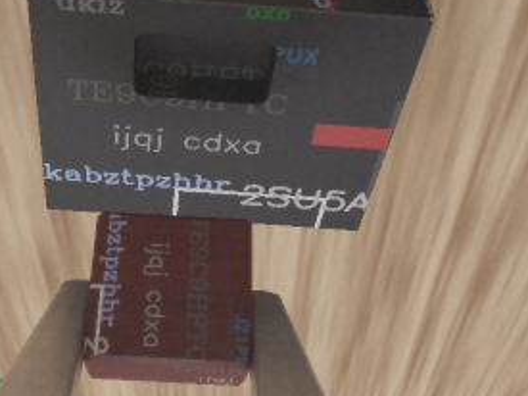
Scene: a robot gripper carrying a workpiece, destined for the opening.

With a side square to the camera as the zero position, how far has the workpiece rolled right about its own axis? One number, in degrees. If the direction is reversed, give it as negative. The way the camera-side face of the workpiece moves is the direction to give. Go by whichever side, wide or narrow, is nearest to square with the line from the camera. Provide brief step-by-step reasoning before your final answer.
Across its leading end, its midline runs from (103, 226) to (244, 234)
Square to the camera, that would run from (103, 226) to (244, 233)
So it's rolled about 0°
Final answer: 0
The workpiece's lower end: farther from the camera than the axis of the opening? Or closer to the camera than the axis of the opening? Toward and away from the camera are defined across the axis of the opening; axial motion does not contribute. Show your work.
Leading end at (174, 230), opening at (203, 70)
Gap along the axis ≈ 38.5 mm
Pushed straight in, it lands at (182, 89)
Its miss has a component of 20.2 px farther from the camera
Scale that way ≈ 3.42 px/mm
Offset = 20.2 / 3.42 = 5.9 mm
Final answer: Farther
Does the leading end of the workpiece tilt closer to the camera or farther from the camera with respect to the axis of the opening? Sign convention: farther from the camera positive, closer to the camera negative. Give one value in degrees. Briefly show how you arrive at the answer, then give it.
If it were straight, the workpiece would be seen about 53° from end-on
It's seen about 68° from end-on
Its back end leans 68 - 53 = 15° farther from the camera, so its leading end points closer to the camera
Final answer: -15
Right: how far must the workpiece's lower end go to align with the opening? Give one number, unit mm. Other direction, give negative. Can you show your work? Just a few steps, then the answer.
Leading end at (174, 230), opening at (203, 70)
Gap along the axis ≈ 38.5 mm
Pushed straight in, it lands at (182, 89)
Its miss has a component of 19.9 px left
Scale that way ≈ 4.59 px/mm
Offset = 19.9 / 4.59 = 4.3 mm
Final answer: +4.3
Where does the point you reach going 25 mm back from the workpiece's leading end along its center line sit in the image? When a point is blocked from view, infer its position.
(166, 369)
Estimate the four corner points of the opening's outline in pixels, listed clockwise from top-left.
(134, 32), (278, 43), (266, 105), (133, 95)
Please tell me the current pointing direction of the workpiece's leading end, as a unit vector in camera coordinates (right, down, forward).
[0.04, -0.86, 0.51]
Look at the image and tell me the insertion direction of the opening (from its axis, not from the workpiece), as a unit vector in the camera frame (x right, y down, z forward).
[0.03, -0.70, 0.71]
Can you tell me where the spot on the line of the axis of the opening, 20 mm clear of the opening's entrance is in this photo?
(201, 137)
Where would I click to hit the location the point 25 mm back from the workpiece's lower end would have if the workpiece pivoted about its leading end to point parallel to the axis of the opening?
(166, 354)
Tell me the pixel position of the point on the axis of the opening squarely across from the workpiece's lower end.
(198, 211)
